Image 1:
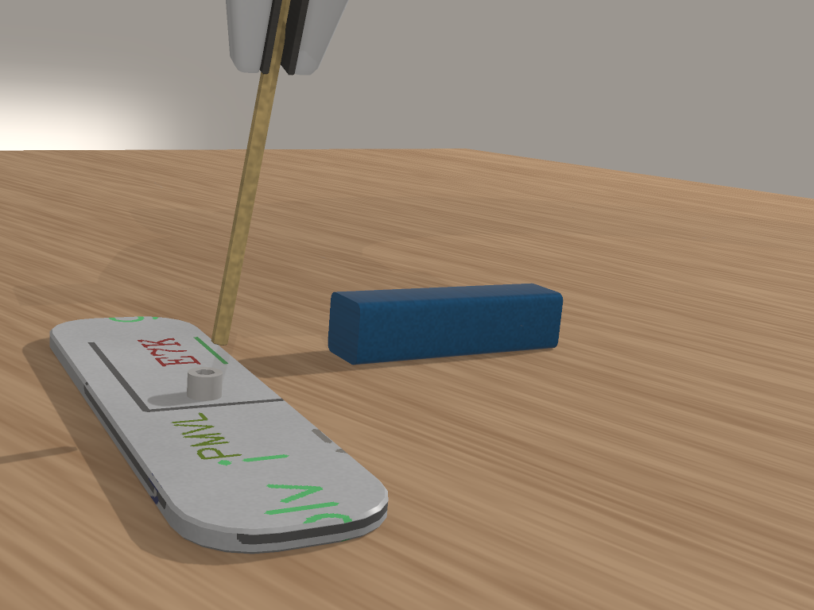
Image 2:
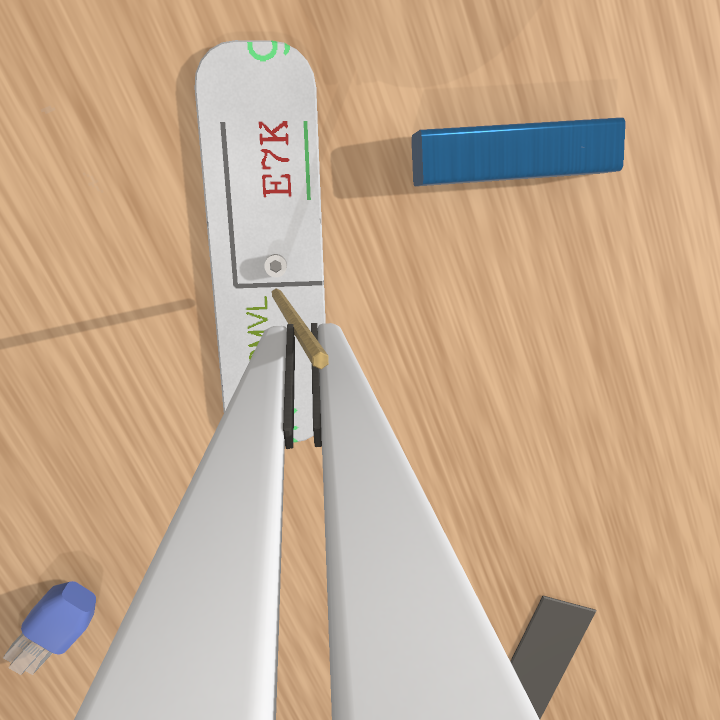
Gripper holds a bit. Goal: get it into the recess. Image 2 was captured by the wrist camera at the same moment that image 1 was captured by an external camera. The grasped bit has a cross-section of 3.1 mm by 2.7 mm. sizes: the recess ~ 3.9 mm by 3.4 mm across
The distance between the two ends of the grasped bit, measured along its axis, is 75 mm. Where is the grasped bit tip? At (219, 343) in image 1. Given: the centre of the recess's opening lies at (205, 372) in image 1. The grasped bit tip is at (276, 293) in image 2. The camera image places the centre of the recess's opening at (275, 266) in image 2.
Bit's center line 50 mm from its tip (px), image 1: (269, 75)
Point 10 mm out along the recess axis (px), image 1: (207, 322)
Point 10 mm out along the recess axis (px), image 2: (274, 269)
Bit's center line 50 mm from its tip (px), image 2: (299, 329)
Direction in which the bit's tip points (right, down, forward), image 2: [-0.24, -0.26, 0.94]
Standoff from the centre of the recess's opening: 7.7 mm
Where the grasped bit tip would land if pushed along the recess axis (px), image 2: (277, 289)
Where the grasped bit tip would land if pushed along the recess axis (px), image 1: (217, 383)
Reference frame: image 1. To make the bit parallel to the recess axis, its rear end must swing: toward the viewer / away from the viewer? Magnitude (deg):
Toward, 1 deg
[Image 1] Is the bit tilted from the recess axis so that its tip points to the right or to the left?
Left
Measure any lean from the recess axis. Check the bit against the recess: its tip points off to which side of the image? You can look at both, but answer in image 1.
Left
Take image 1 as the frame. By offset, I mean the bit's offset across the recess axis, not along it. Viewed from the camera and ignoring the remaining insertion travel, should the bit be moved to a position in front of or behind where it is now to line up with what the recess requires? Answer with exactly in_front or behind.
behind
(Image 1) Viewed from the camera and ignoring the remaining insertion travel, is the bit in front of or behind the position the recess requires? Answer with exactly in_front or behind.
in_front
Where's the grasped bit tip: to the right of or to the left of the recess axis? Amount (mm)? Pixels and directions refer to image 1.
Right, 2.4 mm
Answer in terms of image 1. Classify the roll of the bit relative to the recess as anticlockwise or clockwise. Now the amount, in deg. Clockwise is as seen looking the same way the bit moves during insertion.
Anticlockwise, 1 deg
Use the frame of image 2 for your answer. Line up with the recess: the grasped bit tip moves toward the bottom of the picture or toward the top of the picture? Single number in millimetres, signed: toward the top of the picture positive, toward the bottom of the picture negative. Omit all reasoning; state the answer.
7.1
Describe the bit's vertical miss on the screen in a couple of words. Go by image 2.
Too far down
